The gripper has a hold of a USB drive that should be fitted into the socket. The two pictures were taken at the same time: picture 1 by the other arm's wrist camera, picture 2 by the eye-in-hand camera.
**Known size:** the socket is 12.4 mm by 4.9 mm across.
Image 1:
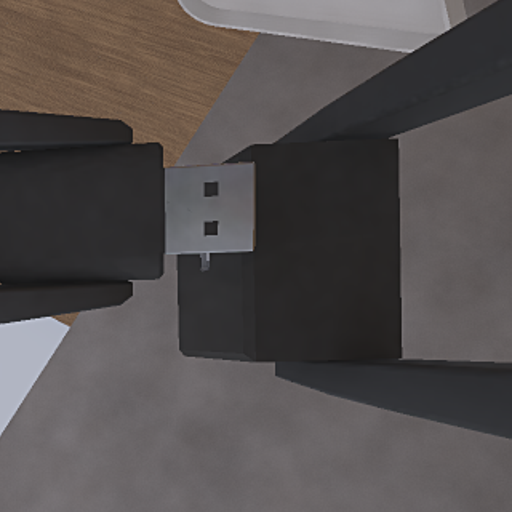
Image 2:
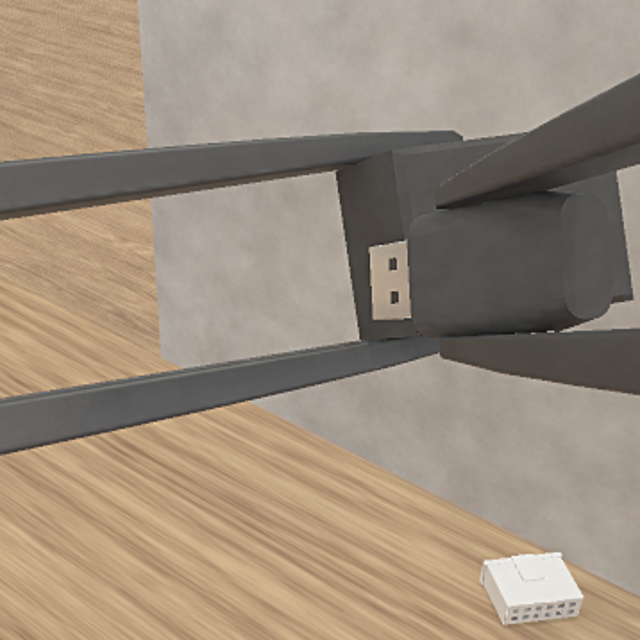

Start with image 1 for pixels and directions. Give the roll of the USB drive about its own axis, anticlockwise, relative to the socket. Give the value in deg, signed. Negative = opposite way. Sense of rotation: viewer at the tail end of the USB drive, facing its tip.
-6
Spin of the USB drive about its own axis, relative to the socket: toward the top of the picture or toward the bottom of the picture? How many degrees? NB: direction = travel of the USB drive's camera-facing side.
down, 6°
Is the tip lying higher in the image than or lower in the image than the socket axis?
higher
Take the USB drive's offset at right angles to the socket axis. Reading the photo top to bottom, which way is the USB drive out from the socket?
Toward the top
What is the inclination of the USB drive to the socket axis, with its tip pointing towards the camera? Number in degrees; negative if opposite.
11
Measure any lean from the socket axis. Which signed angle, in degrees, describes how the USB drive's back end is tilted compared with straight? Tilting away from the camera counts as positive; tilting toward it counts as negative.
+11°
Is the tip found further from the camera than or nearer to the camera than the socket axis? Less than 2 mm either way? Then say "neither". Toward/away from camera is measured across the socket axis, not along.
nearer
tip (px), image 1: (253, 207)
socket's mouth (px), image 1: (204, 231)
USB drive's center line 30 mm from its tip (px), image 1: (34, 217)
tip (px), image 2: (381, 283)
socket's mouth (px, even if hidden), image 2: (525, 258)
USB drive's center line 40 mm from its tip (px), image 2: (585, 256)
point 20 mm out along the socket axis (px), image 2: (608, 245)
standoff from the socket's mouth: 0.05 cm
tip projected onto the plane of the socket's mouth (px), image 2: (379, 283)
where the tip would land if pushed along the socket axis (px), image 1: (257, 207)
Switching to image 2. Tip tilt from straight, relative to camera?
11° toward the camera.
